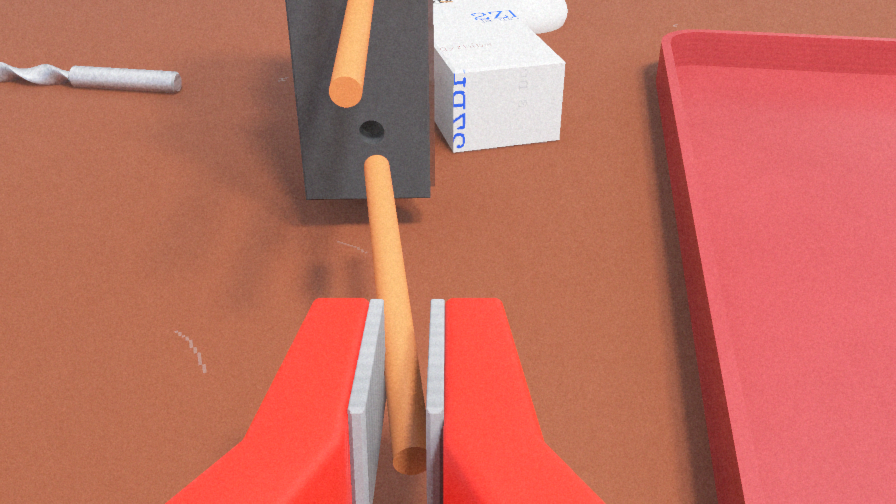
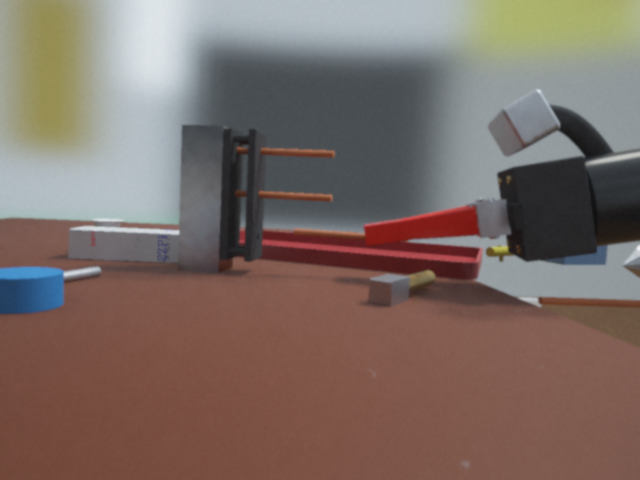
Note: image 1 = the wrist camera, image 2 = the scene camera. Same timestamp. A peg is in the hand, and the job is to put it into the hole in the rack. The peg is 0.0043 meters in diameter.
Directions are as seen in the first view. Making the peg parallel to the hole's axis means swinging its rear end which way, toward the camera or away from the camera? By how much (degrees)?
0°
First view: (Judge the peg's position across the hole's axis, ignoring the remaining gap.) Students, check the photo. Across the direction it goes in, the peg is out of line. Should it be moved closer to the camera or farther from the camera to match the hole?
Farther
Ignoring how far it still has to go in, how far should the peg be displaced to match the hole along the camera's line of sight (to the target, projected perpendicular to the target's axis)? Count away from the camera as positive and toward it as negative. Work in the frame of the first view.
+5 mm
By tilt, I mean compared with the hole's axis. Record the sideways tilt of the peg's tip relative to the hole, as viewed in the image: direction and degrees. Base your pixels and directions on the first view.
Left, 5°
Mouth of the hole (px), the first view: (371, 132)
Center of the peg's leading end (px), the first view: (376, 166)
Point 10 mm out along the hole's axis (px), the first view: (369, 155)
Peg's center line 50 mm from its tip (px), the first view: (401, 364)
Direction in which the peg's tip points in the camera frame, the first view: [-0.13, -0.56, 0.82]
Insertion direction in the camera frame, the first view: [-0.03, -0.55, 0.83]
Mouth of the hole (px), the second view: (258, 237)
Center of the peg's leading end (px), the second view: (294, 231)
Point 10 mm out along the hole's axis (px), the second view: (272, 238)
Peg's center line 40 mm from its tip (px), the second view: (353, 236)
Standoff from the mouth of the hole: 24 mm
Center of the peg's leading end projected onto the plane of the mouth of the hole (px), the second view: (259, 229)
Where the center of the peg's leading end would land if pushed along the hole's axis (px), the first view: (381, 107)
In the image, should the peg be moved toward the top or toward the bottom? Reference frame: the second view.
Bottom
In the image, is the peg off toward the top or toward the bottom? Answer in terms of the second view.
Top
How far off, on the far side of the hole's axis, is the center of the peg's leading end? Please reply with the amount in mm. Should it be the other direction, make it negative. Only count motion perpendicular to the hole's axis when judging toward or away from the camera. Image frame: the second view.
+2
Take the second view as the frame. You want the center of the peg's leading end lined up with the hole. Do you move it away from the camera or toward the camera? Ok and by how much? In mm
Toward, 2 mm
